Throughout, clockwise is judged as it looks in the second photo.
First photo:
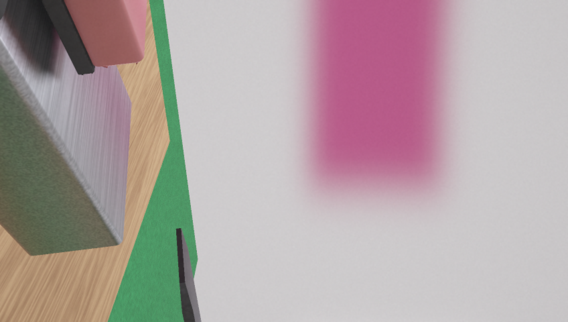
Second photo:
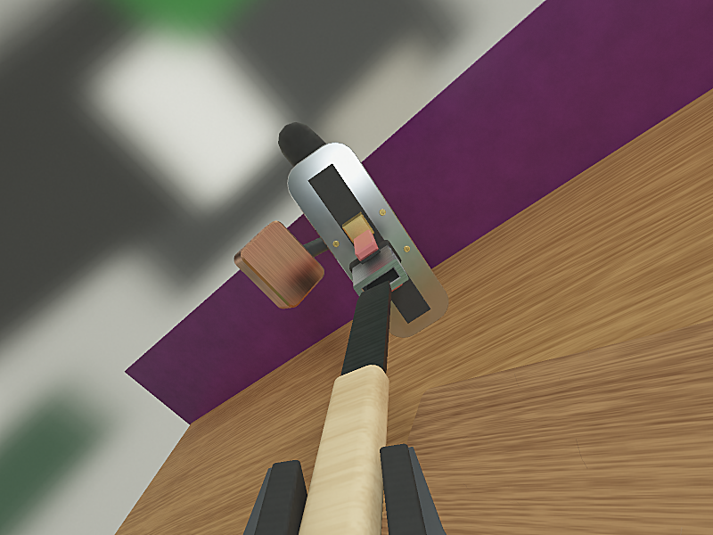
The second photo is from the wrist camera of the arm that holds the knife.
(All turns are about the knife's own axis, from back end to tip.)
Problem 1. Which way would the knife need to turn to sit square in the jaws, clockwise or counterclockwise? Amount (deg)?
21 degrees clockwise

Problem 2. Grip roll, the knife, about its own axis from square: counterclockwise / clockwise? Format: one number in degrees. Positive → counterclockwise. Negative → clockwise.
21
